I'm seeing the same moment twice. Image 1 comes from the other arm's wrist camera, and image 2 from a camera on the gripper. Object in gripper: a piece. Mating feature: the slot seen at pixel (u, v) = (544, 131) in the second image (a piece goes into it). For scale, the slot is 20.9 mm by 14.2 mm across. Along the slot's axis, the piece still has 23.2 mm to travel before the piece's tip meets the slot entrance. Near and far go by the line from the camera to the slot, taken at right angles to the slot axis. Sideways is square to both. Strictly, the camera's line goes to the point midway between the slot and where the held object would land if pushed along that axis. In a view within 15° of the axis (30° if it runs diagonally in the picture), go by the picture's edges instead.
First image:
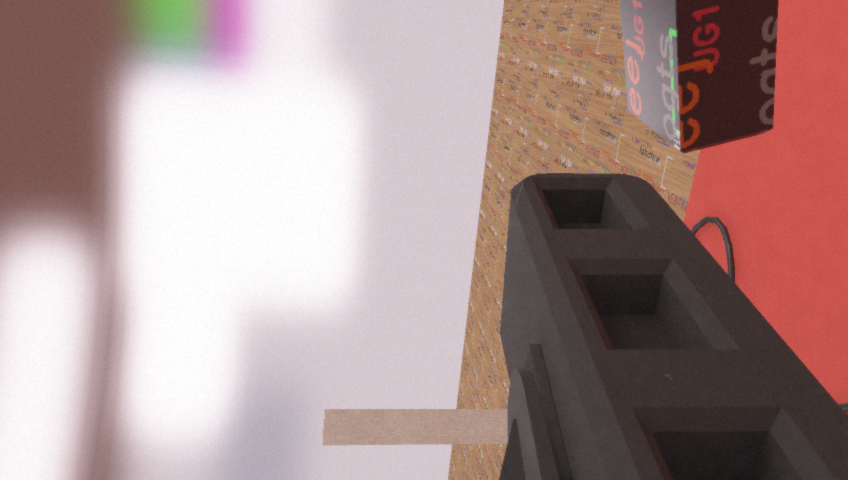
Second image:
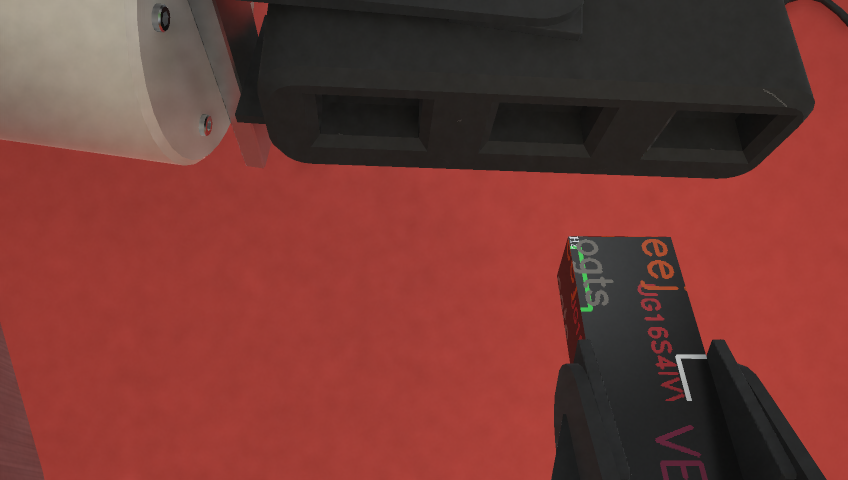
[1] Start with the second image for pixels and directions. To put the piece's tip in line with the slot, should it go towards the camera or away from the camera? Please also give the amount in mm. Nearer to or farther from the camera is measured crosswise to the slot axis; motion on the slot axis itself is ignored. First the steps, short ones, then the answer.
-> The second image: tip at [610, 253], slot at [544, 131]
The first image: tip at [694, 123], slot at [643, 298]
Let g be the gap along the axis, d the offset away from the second image's camera, and s the offset to the right in the second image
s ≈ 10.2 mm
In the second image it looks 26.0 mm out along the axis: 0.83 g + 0.55 d - 0.03 s = 26.0
In the first image it looks 2.0 mm across the axis (right is positive): 0.73 d - 0.69 s = 2.0
Solving: g = 23.5 mm, d = 12.4 mm
Final answer: towards, 12.4 mm
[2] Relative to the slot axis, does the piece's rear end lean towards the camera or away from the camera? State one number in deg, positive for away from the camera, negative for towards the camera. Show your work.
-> If it were straight, the piece would be seen about 68° from end-on
It's seen about 55° from end-on
Its rear end leans 68 - 55 = 13° towards the camera, so its tip points away from the camera
Final answer: -13
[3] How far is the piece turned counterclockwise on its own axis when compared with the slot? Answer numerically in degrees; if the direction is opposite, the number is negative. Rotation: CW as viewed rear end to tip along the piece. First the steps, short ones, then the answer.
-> Across its tip, its midline runs from [566, 253] to [655, 254]
Matched to the slot, that would run from [566, 251] to [654, 255]
So it's rolled about 4° counterclockwise
Final answer: 4
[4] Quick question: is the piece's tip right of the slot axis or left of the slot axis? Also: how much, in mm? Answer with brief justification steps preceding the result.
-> Tip at [610, 253], slot at [544, 131]
Gap along the axis ≈ 23.2 mm
Pushed straight in, it lands at [597, 156]
Its miss has a component of 49.8 px right
Scale that way ≈ 4.87 px/mm
Offset = 49.8 / 4.87 = 10.2 mm
Final answer: right, 10.2 mm
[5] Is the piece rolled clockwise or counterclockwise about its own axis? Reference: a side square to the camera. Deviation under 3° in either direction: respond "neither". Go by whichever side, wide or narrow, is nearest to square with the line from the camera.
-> clockwise
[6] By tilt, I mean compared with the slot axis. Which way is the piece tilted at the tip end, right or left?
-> Left
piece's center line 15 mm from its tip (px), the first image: [691, 26]
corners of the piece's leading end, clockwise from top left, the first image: [635, 115], [702, 98], [763, 133], [684, 153]
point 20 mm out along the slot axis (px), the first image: [668, 177]
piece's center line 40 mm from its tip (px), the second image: [653, 448]
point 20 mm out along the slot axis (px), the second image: [553, 219]
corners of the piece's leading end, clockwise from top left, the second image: [571, 235], [663, 236], [647, 270], [561, 269]
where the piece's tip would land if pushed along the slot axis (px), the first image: [665, 254]
